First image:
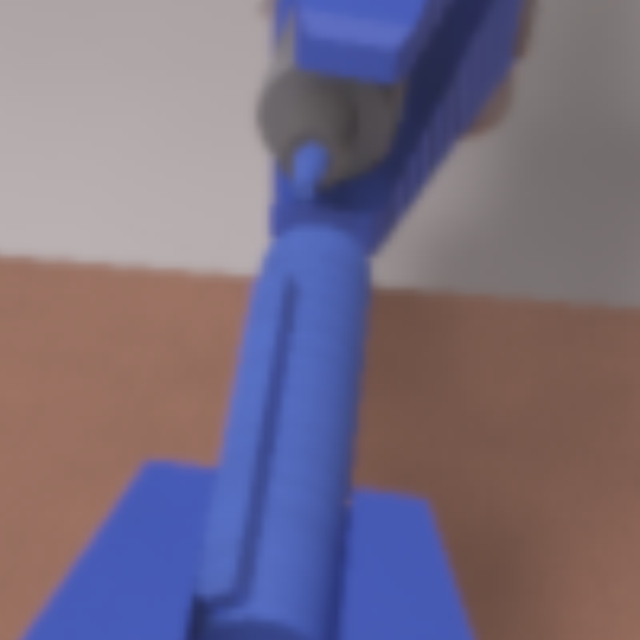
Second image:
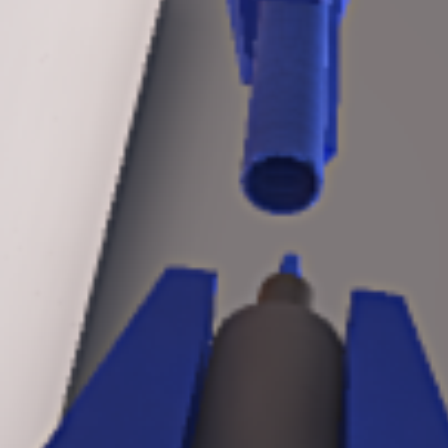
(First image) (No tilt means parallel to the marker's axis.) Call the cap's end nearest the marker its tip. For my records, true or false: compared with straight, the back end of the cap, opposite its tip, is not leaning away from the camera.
False
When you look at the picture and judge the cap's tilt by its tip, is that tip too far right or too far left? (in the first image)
The tip is too far left.
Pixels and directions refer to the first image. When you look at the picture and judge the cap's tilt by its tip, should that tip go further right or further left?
The tip should go further right.
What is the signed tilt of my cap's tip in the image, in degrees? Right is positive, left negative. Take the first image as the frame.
-4°
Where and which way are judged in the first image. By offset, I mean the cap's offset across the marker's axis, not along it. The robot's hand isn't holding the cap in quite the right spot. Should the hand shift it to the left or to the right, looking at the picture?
It should shift it to the left.
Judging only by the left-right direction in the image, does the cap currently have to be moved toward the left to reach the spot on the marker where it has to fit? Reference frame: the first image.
Yes
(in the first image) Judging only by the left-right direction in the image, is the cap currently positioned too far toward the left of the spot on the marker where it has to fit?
No
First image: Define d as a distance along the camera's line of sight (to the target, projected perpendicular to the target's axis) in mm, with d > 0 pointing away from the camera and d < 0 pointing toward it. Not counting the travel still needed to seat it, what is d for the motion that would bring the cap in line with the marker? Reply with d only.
-2.1
